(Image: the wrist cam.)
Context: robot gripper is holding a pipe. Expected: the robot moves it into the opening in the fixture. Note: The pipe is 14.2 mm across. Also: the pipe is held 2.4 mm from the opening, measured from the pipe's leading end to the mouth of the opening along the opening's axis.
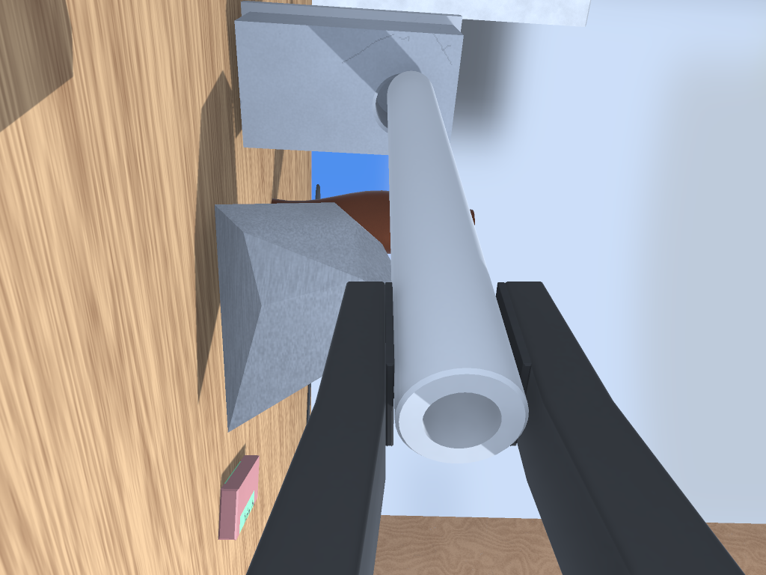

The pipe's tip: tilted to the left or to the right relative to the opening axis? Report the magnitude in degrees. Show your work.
Tip at [410, 95]
50 mm back along its center line: [419, 152]
If it were straight, that would be at [423, 147]
The difference has a component of 4.1 px to the left
At about 4.38 px/mm, that's 4.1 / 4.38 = 0.9 mm
Its rear end leans asin(0.9 / 50) = 1° that way, so its tip points to the right
Answer: 1° right
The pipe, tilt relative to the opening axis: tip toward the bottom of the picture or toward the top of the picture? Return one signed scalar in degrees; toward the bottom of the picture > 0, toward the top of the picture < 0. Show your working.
Tip at [410, 95]
50 mm back along its center line: [419, 152]
If it were straight, that would be at [423, 147]
The difference has a component of 5.3 px toward the bottom of the picture
At about 4.3 px/mm, that's 5.3 / 4.3 = 1.2 mm
Its rear end leans asin(1.2 / 50) = 1° that way, so its tip points toward the top of the picture
Answer: -1
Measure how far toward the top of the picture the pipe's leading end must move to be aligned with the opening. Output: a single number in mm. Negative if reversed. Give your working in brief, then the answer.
Tip at [410, 95], opening at [403, 106]
Gap along the axis ≈ 2.4 mm
Pushed straight in, it lands at [410, 93]
Its miss has a component of 12.5 px toward the top of the picture
Scale that way ≈ 3.33 px/mm
Offset = 12.5 / 3.33 = 3.8 mm
Answer: -3.8
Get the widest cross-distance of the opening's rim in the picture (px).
57
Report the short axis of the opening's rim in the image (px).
55
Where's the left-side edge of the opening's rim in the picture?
[375, 106]
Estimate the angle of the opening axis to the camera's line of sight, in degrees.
14
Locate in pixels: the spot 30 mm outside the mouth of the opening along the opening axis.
[409, 134]
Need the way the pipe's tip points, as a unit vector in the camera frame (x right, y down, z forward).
[0.00, -0.55, 0.84]
